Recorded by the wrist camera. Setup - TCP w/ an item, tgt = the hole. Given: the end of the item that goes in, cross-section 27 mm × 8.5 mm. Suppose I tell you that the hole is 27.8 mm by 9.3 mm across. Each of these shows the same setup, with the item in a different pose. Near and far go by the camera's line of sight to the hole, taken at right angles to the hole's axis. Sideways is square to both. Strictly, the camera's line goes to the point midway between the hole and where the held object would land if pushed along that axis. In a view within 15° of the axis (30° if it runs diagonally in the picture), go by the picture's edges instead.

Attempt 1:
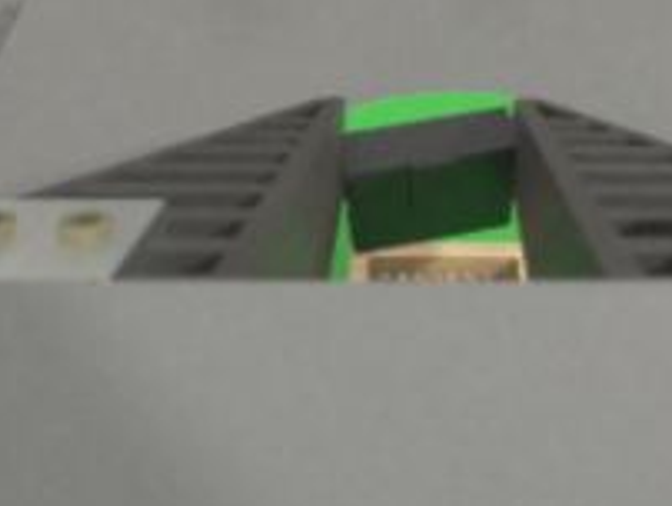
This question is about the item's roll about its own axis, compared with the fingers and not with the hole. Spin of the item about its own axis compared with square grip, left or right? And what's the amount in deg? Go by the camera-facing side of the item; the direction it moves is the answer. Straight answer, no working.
right, 13°
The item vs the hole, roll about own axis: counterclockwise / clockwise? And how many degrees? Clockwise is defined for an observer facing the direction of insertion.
counterclockwise, 13°
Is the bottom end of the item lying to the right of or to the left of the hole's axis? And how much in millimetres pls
left, 2.6 mm

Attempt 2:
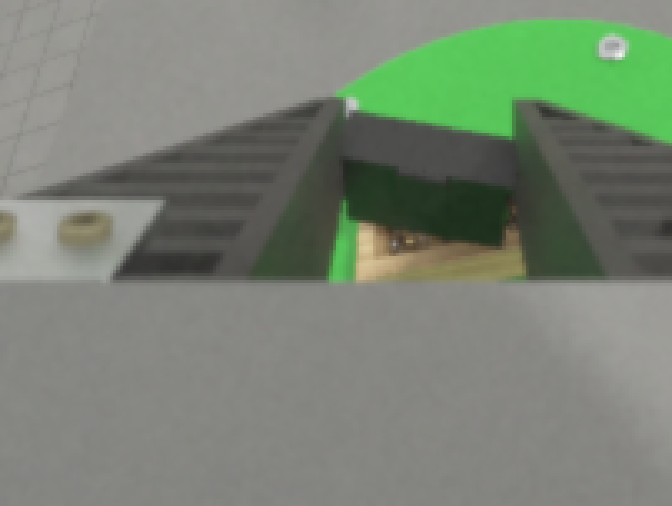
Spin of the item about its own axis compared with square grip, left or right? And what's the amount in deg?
left, 12°
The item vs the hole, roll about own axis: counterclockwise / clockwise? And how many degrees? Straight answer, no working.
clockwise, 12°
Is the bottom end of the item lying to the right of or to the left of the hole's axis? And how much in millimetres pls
left, 2.0 mm

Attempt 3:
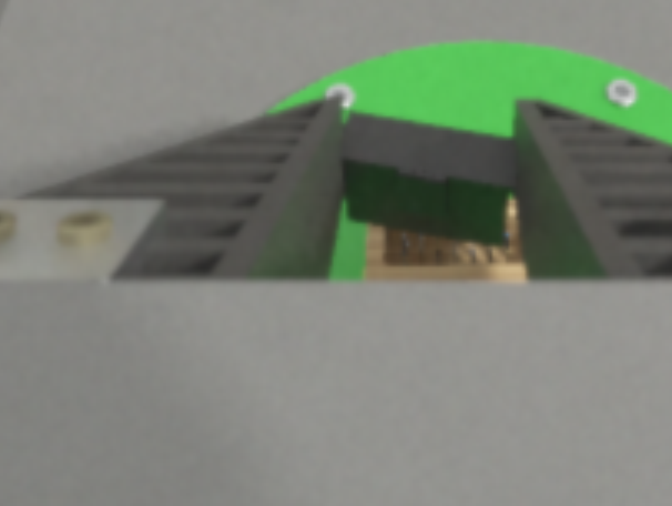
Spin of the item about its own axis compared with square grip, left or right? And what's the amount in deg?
left, 11°
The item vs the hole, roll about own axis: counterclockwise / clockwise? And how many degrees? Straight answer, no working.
clockwise, 11°
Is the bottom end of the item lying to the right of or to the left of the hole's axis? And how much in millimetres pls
left, 6.0 mm

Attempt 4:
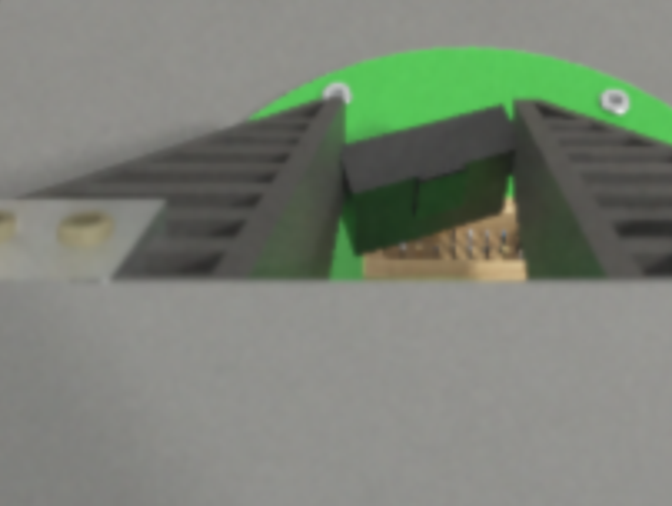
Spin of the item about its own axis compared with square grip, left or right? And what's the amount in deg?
right, 20°
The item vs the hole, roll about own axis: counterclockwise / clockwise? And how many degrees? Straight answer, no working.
counterclockwise, 20°
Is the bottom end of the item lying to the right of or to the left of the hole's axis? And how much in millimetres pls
left, 7.0 mm

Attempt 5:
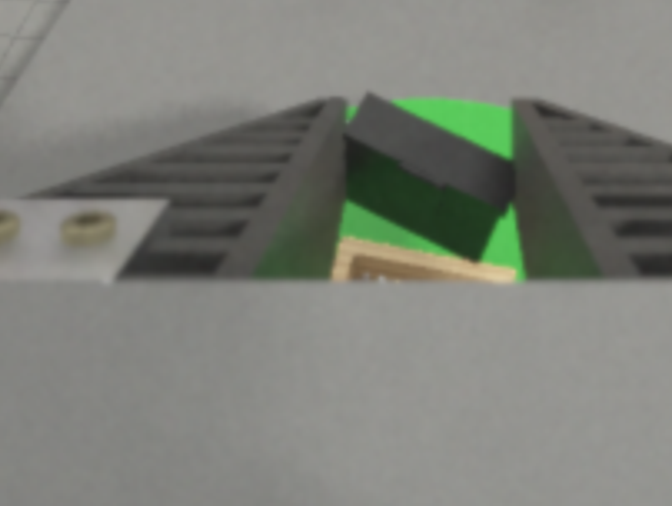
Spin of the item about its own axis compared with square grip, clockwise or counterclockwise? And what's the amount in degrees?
clockwise, 23°
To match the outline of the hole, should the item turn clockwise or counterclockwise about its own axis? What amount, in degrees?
counterclockwise, 12°
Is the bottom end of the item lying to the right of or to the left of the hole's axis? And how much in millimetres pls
left, 0.6 mm
